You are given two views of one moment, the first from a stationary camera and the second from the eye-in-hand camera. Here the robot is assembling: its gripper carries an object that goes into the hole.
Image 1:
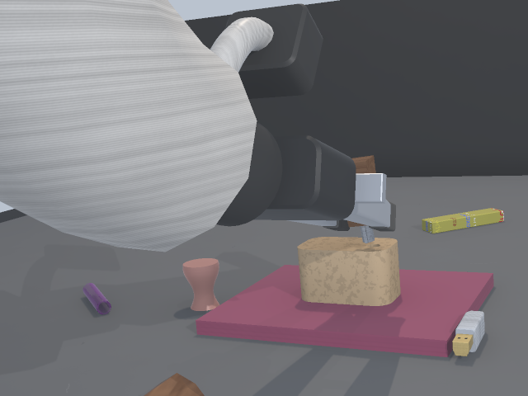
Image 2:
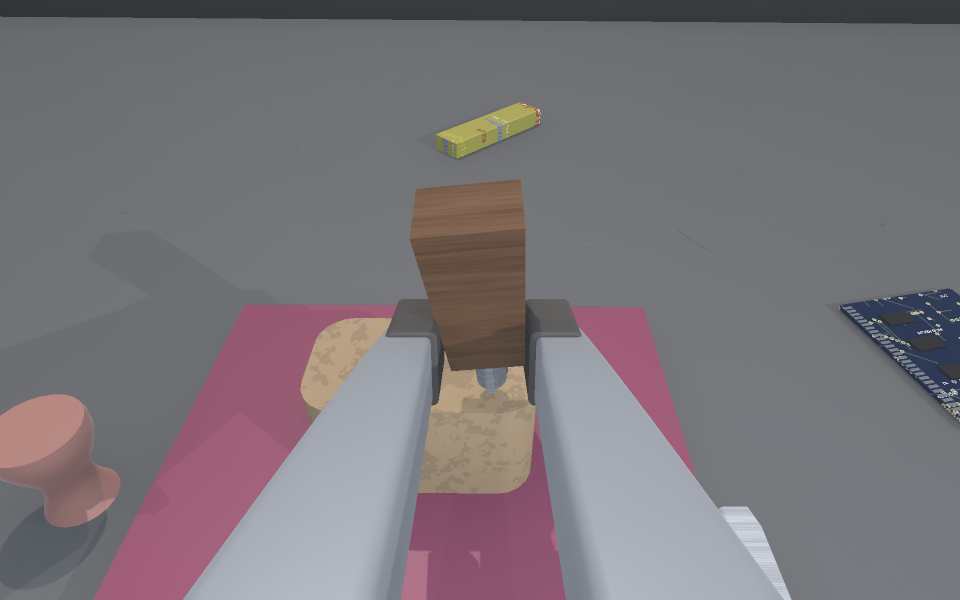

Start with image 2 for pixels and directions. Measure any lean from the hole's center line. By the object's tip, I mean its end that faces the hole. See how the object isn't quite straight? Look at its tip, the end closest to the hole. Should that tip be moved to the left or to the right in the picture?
Left
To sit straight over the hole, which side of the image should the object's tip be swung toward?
Left
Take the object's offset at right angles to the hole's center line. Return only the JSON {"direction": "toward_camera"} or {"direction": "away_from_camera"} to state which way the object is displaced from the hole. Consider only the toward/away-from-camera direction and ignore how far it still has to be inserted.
{"direction": "toward_camera"}
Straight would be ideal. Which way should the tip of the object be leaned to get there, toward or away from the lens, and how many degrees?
Toward the lens, 4°
